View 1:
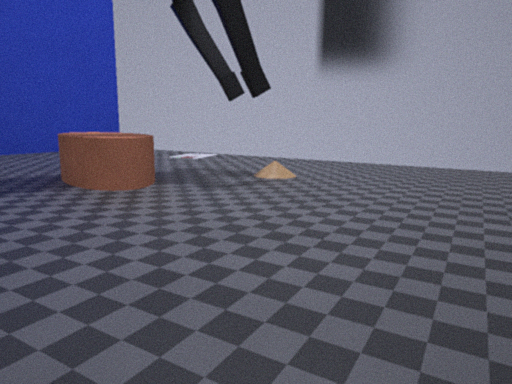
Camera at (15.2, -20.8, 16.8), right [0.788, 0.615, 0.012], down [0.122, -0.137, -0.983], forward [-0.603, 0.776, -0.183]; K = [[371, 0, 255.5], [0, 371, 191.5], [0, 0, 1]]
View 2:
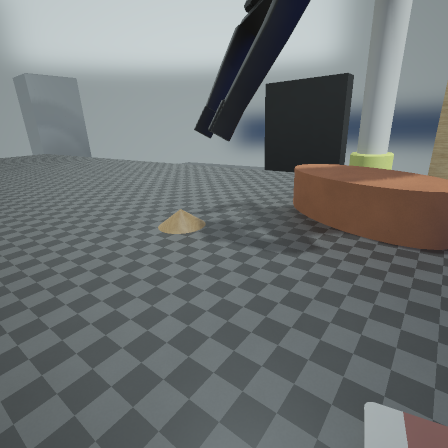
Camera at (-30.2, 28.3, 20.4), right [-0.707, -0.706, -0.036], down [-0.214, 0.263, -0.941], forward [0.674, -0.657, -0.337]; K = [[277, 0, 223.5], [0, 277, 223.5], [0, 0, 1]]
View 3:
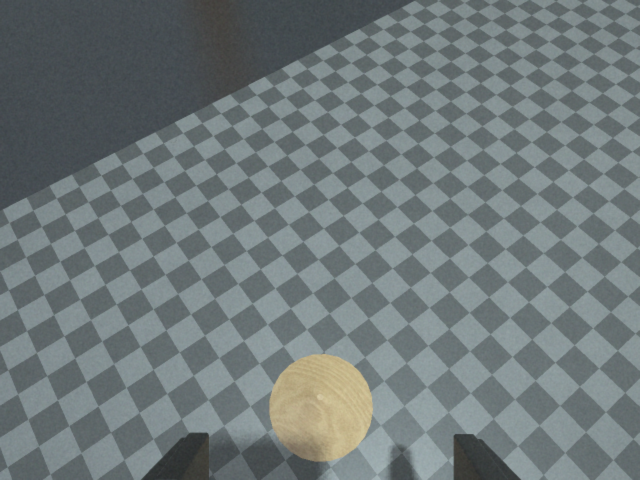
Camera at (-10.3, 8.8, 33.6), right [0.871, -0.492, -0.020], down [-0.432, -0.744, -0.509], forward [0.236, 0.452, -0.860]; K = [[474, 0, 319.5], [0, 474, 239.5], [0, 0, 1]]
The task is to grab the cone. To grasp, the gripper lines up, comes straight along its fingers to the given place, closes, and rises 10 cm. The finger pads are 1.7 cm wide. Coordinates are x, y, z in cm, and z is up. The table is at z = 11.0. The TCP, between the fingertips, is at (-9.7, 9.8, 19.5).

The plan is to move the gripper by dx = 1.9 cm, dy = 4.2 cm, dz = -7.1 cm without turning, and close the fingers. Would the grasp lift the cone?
No
